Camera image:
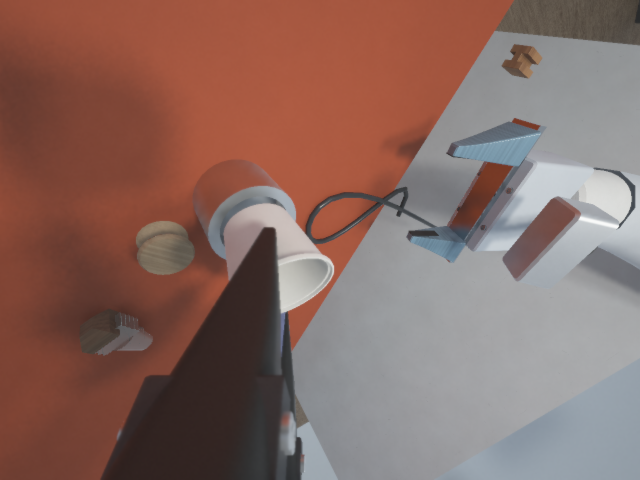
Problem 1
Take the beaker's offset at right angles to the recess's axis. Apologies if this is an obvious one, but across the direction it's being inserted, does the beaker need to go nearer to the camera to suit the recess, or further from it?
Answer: further
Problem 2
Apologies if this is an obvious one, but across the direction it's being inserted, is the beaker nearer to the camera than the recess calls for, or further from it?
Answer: nearer
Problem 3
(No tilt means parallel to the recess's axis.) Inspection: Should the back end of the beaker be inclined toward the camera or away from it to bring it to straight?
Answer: The back end should be inclined 8° toward the camera.
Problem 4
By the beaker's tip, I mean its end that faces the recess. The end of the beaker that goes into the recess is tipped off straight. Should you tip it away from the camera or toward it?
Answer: away
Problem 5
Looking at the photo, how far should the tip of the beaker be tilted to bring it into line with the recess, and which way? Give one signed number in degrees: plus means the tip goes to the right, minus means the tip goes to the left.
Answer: -9°
